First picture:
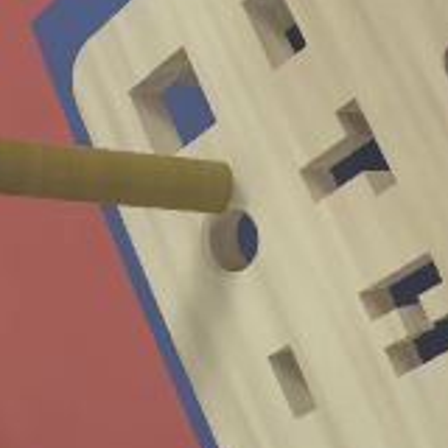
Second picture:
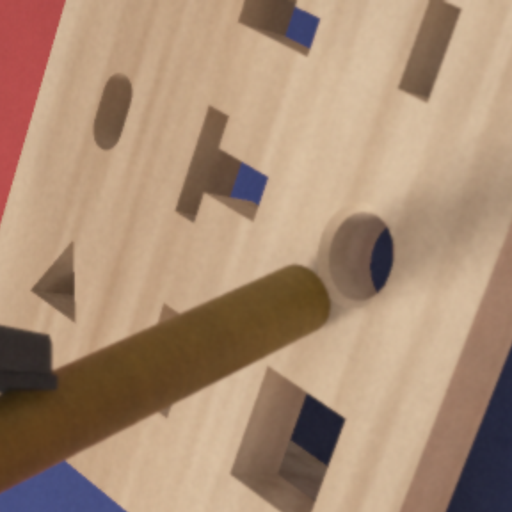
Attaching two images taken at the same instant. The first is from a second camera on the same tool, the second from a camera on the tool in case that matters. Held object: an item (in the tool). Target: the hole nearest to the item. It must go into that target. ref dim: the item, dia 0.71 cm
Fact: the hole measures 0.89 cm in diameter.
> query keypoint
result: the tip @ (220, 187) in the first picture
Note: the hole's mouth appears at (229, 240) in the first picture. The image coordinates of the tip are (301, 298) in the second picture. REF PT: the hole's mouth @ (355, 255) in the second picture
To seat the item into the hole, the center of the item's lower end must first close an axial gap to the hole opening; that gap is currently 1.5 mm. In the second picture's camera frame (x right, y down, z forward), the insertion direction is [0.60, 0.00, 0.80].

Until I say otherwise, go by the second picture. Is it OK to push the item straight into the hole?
Not yet. Tilt the item's back end 20° toward the top of the picture and 11° further from the camera, pivoting on its tip. Shift the item 5.0 mm toward the top of the picture and 5.2 mm nearer to the camera. Then push it straight in.
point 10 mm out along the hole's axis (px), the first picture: (179, 245)
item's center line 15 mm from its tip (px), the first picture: (118, 177)
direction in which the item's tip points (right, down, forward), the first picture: [0.85, 0.11, 0.51]
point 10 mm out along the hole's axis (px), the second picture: (281, 243)
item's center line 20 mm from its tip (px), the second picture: (171, 360)
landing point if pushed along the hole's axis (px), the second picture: (312, 300)
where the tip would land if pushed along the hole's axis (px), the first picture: (228, 187)
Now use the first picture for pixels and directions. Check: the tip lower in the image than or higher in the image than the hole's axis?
higher
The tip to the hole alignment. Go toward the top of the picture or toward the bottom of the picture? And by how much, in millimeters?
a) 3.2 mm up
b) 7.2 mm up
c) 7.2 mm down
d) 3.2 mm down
c
